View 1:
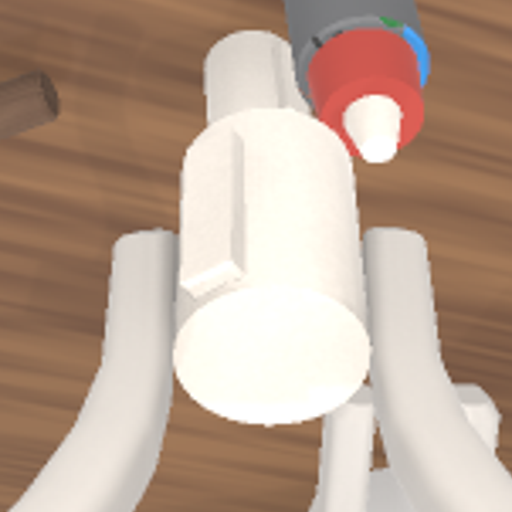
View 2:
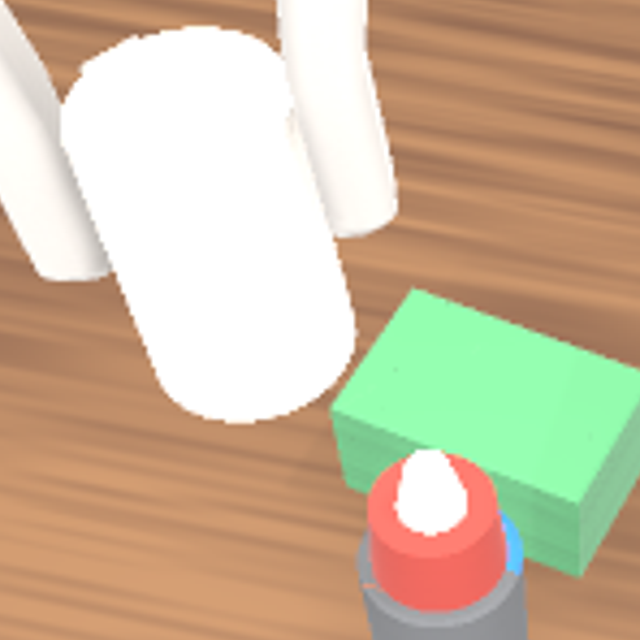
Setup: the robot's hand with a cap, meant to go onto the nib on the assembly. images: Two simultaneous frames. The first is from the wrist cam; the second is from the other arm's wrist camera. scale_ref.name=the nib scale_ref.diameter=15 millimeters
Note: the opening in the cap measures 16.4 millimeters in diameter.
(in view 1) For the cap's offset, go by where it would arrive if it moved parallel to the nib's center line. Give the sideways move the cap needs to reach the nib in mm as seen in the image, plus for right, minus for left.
+13.6 mm
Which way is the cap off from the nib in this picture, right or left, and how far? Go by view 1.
Left, 13.6 mm
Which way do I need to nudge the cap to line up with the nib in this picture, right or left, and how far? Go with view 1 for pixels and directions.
Right, 13.6 mm
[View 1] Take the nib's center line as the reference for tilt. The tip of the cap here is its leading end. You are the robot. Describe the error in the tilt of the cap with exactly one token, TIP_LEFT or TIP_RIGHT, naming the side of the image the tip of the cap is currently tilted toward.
TIP_RIGHT
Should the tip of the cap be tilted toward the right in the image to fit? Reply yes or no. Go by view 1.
no
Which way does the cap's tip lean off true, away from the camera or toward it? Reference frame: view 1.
Away
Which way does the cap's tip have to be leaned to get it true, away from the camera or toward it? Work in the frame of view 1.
Toward
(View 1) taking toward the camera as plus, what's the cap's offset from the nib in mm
+9.7 mm
